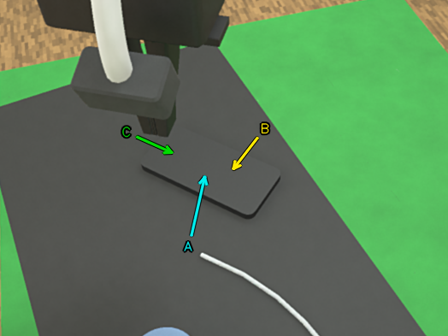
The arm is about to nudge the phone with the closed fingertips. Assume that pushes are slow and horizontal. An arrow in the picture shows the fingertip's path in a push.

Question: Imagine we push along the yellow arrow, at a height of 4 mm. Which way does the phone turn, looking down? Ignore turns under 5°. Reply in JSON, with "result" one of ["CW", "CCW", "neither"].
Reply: {"result": "CW"}

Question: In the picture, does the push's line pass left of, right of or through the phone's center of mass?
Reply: Right of it

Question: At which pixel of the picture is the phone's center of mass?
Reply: [209, 169]

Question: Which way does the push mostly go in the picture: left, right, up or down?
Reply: down

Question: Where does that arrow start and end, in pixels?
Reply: From [257, 137] to [233, 168]
